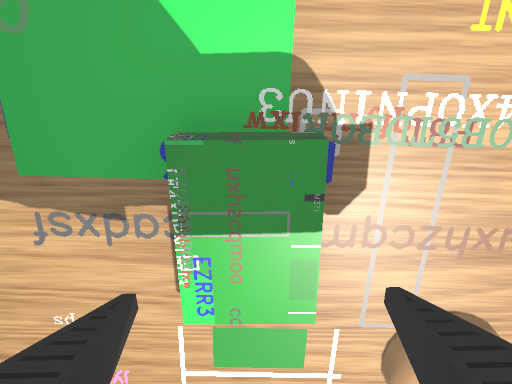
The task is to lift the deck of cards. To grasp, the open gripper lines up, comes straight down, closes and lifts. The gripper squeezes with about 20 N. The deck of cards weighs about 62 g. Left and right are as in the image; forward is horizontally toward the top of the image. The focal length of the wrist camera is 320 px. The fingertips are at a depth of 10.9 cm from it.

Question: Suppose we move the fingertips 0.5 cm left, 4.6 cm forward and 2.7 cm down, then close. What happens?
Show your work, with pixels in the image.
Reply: Open fingertips: (133, 151) and (361, 145)
Their height above the table: 1.3 cm
Way in: clear.
The fingers overlap it by 0.4 cm from their tips.
Width at the pads: 5.7 cm
Once gripped, the pads press on it head-on.
Weight: about 62 g
Center of mass: (248, 232), 3.7 cm horizontally from the middle of where it's gripped
The pads can hold that.
Answer: It's held firmly, and lifts cleanly.

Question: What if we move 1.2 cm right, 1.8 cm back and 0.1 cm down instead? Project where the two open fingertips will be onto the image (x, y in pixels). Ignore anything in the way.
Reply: (177, 340) and (410, 335)

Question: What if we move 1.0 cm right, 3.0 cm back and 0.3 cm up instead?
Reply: (172, 374) and (403, 369)

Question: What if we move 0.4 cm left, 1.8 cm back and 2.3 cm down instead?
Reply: (152, 299) and (349, 295)

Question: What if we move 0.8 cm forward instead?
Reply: (134, 281) and (388, 275)

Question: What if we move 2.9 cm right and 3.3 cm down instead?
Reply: (229, 250) and (421, 245)

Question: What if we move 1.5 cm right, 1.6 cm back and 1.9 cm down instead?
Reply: (194, 301) and (397, 297)
